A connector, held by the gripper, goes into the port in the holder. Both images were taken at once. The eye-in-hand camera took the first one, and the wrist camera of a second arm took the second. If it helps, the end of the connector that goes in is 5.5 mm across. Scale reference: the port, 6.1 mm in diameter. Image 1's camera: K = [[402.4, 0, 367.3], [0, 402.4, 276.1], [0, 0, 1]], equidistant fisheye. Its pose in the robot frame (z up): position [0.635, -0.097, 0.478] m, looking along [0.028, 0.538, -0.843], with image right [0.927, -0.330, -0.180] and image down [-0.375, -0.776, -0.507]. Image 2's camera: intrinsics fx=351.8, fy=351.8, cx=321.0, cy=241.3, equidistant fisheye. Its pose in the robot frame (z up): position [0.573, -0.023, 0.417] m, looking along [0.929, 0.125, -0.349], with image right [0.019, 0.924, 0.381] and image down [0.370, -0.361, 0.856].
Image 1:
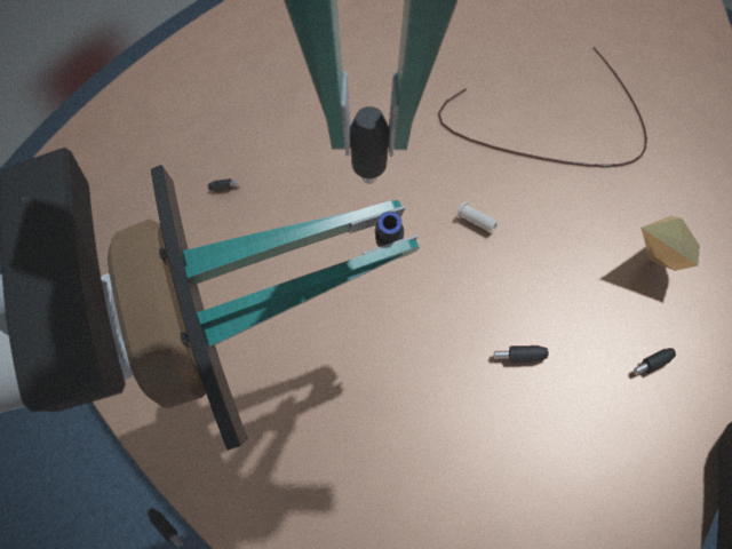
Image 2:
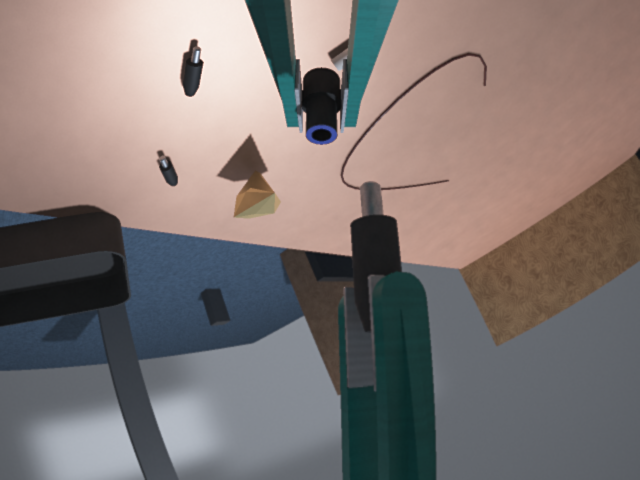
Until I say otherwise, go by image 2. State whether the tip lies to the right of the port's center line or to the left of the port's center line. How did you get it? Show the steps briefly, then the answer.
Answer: Tip at (369, 184), port at (321, 135)
Gap along the axis ≈ 18.9 mm
Pushed straight in, it lands at (365, 128)
Its miss has a component of 44.1 px to the right
Scale that way ≈ 3.44 px/mm
Offset = 44.1 / 3.44 = 12.8 mm
=> Right
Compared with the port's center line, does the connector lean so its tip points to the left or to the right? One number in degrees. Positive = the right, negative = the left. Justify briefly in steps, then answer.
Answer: Tip at (369, 184)
20 mm back along its center line: (376, 258)
If it were straight, that would be at (374, 257)
The difference has a component of 2.3 px to the right
At about 4.16 px/mm, that's 2.3 / 4.16 = 0.6 mm
Its rear end leans asin(0.6 / 20) = 2° that way, so its tip points to the left
=> -2
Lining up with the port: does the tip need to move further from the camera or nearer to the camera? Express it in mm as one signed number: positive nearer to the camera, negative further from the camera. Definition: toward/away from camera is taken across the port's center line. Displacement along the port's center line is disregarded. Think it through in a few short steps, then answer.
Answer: Image 2: tip at (369, 184), port at (321, 135)
Image 1: tip at (369, 178), port at (389, 222)
Let g be the gap along the axis, d the offset away from image 2's camera, and s the offset to the right in image 2
s ≈ 12.8 mm
In image 2 it looks 12.7 mm out along the axis: 0.78 g + 0.63 d - 0.05 s = 12.7
In image 1 it looks -8.0 mm across the axis (right is positive): 0.88 d - 0.48 s = -8.0
Solving: g = 18.8 mm, d = -2.1 mm
=> -2.1
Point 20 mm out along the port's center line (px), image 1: (390, 204)
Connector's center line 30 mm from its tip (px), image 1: (369, 131)
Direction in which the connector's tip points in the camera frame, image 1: [0.00, 0.22, 0.98]
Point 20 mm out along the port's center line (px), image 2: (321, 193)
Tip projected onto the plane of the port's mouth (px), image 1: (370, 197)
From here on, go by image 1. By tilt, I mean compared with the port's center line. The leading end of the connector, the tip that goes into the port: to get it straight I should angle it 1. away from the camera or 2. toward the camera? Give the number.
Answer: 1
